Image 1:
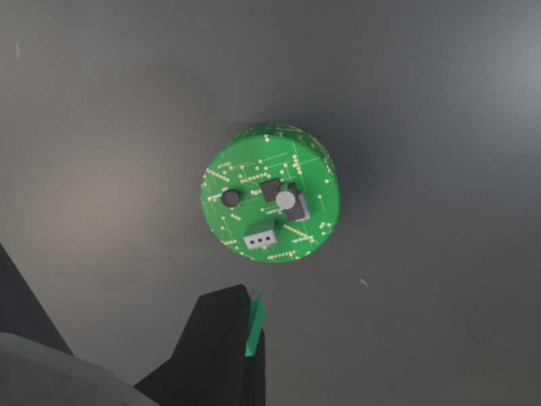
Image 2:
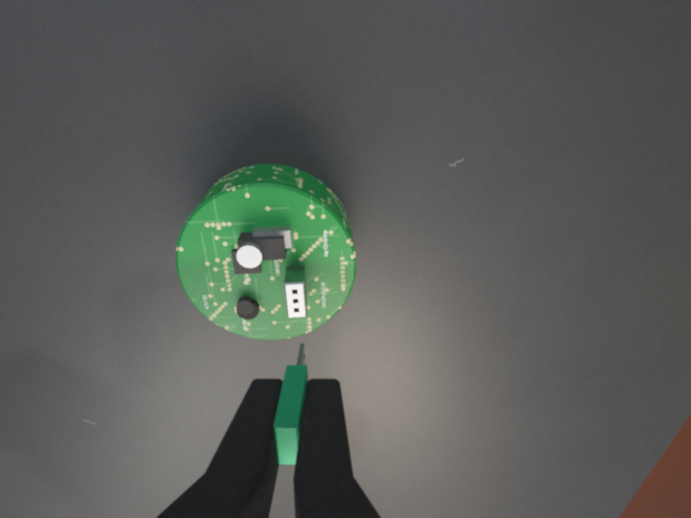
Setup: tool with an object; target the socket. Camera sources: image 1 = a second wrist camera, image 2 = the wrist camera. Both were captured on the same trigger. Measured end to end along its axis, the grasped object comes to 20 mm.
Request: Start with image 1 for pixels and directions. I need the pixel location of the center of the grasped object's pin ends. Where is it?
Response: (252, 289)

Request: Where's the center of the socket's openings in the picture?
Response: (260, 240)

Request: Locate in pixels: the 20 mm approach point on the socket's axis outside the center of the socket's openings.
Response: (247, 283)

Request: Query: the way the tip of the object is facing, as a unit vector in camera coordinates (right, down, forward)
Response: [0.15, -0.34, 0.93]

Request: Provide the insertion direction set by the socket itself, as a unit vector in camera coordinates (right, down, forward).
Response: [0.12, -0.42, 0.90]

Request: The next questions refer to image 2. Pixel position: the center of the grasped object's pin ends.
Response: (303, 355)

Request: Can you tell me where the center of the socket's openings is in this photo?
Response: (295, 301)

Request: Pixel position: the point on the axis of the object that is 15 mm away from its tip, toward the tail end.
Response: (292, 417)

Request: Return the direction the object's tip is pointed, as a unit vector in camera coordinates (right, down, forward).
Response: [0.02, -0.47, 0.88]

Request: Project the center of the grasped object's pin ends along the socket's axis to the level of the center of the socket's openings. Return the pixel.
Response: (305, 299)

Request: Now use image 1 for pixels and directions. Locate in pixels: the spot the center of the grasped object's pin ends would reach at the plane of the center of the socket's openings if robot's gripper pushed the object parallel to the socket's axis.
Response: (263, 246)

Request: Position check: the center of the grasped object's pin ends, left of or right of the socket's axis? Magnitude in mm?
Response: 1.5 mm right

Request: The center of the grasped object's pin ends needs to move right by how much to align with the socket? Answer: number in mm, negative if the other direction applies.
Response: -1.5

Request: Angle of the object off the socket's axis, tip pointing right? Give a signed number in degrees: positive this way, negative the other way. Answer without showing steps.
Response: +2.9

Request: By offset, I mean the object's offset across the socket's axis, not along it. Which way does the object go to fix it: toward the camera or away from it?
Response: Toward the camera, 1.8 mm.

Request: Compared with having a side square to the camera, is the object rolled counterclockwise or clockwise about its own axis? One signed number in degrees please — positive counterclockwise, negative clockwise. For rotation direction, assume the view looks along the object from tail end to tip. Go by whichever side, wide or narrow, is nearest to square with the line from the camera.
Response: +35.5

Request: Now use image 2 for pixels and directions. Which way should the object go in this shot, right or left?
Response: It should go left.
